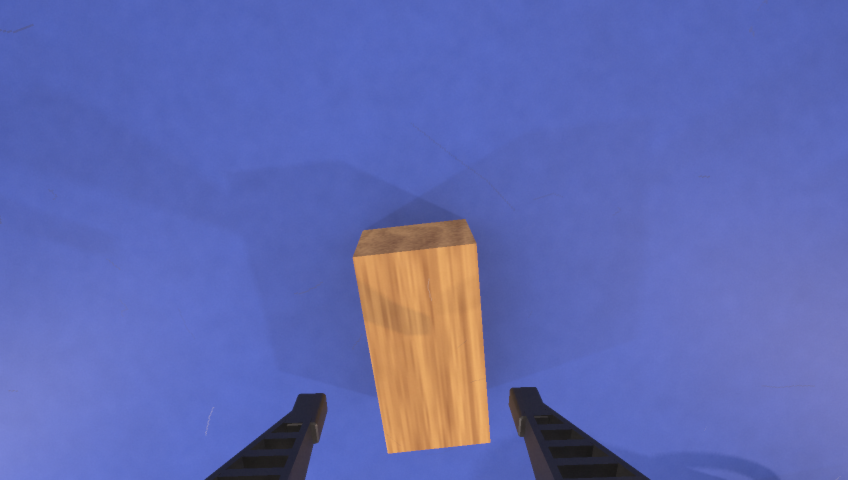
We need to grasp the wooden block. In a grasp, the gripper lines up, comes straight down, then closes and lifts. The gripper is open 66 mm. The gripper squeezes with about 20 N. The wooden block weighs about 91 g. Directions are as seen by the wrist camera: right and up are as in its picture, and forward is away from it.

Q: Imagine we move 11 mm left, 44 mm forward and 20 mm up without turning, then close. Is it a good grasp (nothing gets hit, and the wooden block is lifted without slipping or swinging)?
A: No.

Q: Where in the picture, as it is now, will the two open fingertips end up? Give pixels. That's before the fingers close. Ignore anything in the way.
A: (325, 321) and (465, 318)

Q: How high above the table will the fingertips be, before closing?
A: 8 mm
